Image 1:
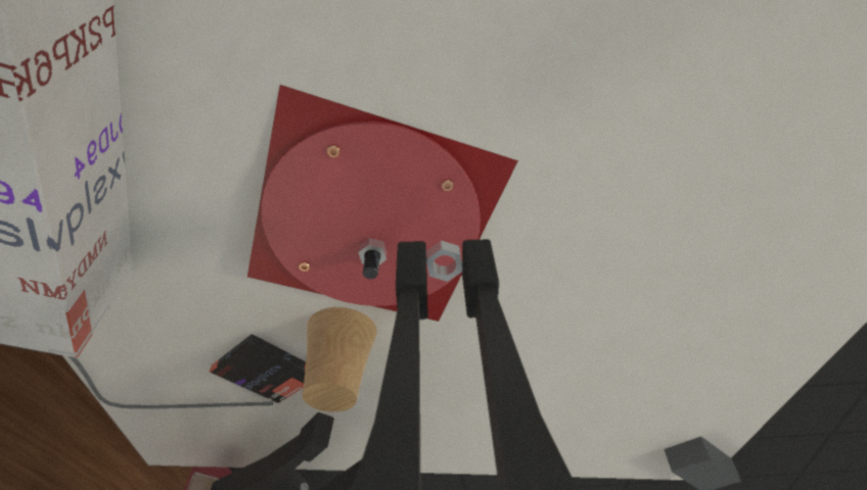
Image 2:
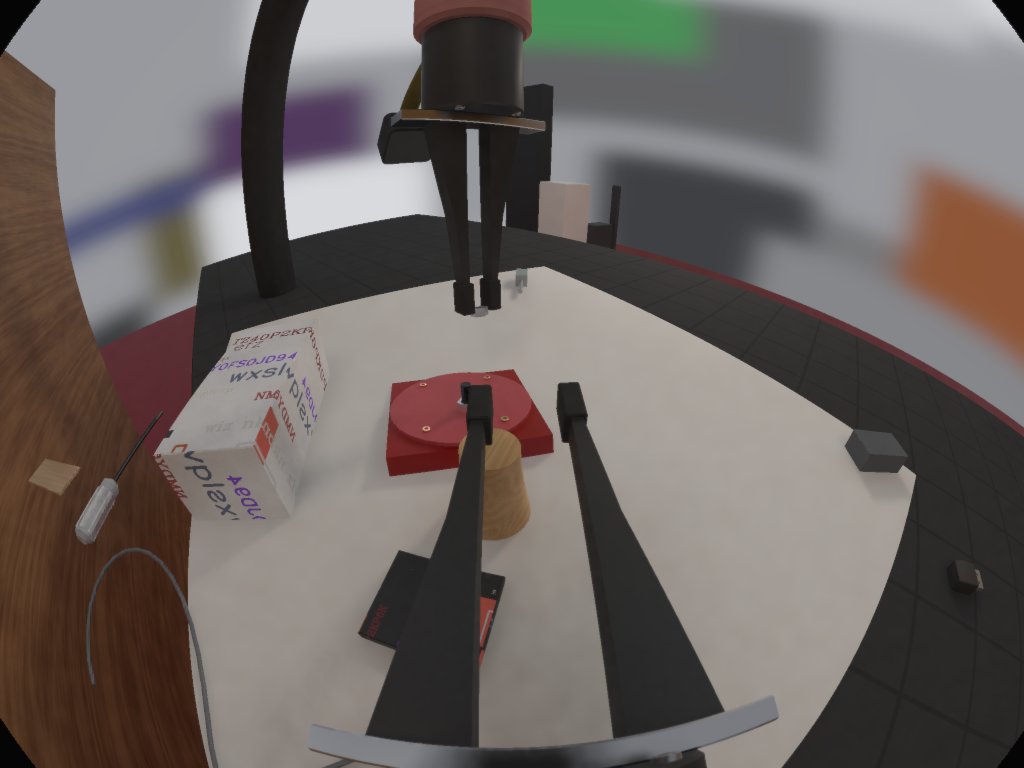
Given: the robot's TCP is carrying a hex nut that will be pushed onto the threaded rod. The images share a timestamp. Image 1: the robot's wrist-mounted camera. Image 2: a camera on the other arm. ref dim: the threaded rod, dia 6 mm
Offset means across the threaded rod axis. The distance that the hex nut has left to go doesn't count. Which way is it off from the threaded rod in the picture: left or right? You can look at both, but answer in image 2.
Right

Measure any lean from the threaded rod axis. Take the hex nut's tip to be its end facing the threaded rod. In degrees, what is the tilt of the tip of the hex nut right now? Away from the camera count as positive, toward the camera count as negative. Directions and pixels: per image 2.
-6°

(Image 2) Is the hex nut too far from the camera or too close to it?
Too far from the camera, by 36.9 mm.

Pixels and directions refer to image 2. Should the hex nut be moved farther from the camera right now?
No
